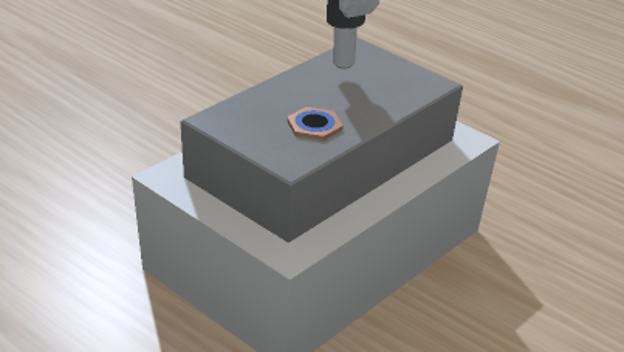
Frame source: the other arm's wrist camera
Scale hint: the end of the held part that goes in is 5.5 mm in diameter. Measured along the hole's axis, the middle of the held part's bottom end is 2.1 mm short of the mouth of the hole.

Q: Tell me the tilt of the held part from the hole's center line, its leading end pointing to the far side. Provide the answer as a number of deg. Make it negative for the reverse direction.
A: -1.1

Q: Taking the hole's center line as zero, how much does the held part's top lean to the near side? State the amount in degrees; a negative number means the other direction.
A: -1.1

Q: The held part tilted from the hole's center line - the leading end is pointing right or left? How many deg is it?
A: right, 2.4°

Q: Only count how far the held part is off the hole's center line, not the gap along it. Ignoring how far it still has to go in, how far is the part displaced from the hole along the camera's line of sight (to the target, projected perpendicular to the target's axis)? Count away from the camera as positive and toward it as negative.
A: +23.3 mm

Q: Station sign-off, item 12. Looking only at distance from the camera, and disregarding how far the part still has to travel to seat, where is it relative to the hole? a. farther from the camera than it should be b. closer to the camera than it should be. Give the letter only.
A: a

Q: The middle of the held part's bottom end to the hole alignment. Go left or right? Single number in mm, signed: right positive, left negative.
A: -5.8

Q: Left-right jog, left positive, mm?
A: 5.8 mm

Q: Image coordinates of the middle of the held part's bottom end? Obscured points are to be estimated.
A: (343, 65)

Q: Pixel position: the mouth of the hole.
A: (315, 121)

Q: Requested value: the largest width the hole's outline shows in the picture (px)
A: 26 px

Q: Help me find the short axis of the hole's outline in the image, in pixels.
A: 14 px

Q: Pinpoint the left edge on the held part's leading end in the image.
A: (336, 65)

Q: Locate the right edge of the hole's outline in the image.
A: (328, 122)

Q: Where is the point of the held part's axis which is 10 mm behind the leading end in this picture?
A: (345, 24)

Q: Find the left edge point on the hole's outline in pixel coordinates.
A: (301, 120)

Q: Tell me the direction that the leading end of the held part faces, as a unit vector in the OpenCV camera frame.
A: [0.00, 0.69, 0.73]

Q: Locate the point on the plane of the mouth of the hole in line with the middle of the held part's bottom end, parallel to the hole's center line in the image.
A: (343, 73)
